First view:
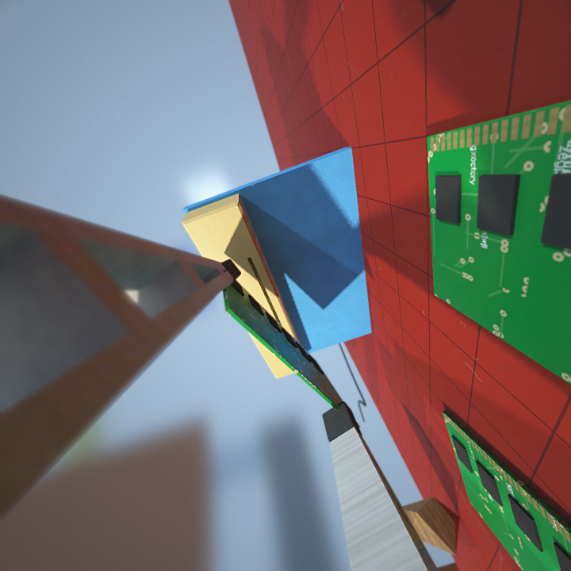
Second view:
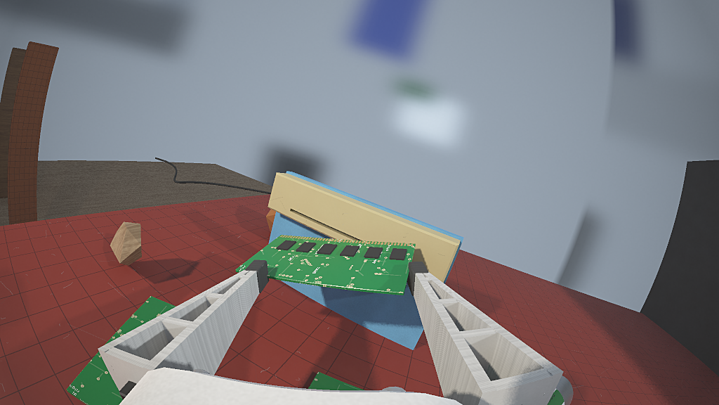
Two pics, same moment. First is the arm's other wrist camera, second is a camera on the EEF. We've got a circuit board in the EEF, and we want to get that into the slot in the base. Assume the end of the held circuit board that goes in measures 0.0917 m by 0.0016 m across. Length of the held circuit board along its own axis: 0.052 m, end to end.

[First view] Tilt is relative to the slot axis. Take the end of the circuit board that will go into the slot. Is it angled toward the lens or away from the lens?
Away from the lens
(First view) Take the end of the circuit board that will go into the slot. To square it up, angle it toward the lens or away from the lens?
Toward the lens
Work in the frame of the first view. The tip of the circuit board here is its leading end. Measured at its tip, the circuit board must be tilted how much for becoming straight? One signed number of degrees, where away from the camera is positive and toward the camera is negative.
-13°
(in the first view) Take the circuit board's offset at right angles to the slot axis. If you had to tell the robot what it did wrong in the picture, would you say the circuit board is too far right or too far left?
I'd say it's too far left.
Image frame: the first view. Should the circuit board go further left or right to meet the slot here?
right
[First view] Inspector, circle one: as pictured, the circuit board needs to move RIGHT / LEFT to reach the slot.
Right
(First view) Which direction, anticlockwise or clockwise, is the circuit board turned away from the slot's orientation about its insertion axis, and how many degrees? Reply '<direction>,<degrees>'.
anticlockwise,17
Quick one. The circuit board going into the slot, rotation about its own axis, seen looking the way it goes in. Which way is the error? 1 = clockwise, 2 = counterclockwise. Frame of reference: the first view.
2
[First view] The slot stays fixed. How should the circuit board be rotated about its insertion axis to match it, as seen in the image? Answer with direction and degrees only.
clockwise 17 degrees
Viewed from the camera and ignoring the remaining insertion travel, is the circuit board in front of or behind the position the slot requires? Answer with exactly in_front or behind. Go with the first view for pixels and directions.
in_front
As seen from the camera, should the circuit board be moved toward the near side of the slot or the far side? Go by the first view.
far
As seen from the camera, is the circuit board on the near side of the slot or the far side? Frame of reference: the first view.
near
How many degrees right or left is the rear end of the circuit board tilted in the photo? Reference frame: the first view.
10° right.
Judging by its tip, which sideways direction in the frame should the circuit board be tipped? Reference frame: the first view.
Right
